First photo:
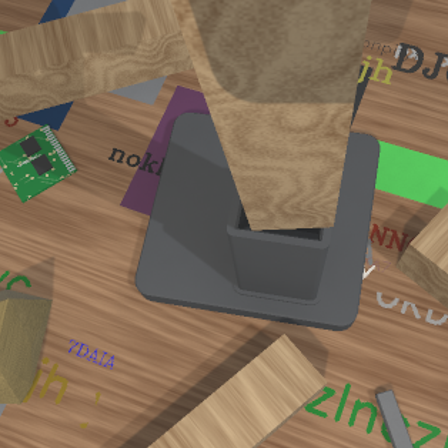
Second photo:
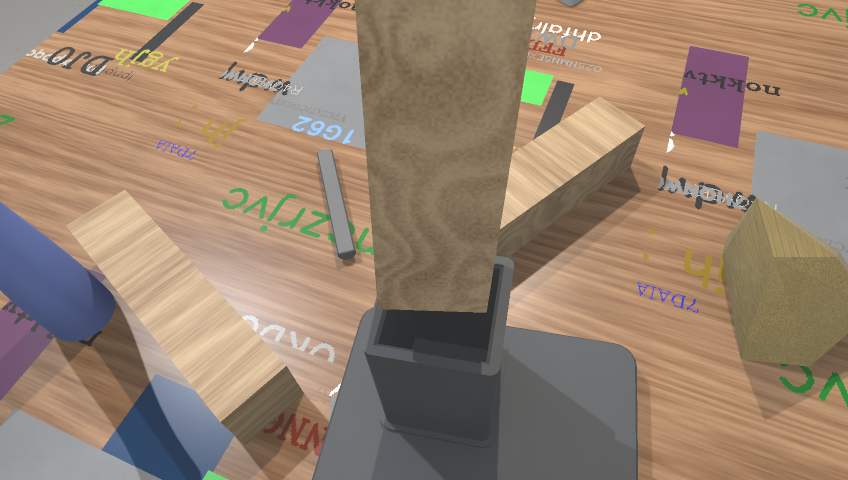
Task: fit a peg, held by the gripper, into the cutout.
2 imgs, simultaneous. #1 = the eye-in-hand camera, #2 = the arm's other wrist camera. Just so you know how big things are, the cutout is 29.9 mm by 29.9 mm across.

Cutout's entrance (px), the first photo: (284, 195)
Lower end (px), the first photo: (291, 189)
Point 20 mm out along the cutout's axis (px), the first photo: (286, 164)
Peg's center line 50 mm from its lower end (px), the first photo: (285, 113)
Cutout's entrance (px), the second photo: (441, 303)
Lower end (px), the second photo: (433, 269)
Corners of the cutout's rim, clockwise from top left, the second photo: (402, 252), (500, 267), (486, 360), (377, 342)
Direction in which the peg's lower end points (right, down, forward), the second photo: [-0.02, 0.69, 0.72]
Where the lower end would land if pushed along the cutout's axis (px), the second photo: (434, 290)
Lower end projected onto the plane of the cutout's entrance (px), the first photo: (290, 205)
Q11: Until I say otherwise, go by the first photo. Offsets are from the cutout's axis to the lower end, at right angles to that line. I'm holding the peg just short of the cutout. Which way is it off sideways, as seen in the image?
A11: Right.
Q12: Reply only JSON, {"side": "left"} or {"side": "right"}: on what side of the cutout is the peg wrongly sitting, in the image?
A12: {"side": "right"}
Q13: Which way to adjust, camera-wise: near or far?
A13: Far.
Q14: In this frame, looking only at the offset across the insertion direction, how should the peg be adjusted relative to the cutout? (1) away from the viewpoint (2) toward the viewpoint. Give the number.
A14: 1
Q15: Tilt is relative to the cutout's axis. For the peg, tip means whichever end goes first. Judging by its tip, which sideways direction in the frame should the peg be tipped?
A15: Left
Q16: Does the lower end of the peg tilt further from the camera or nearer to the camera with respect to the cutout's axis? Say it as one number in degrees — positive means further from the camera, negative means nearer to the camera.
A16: 8.6
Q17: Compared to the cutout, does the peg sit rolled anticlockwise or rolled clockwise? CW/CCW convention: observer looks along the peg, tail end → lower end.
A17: Anticlockwise
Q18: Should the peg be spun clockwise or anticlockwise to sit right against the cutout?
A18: clockwise
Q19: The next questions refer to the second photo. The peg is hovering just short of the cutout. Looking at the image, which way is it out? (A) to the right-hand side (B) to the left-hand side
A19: B
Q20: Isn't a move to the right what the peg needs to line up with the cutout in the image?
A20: Yes
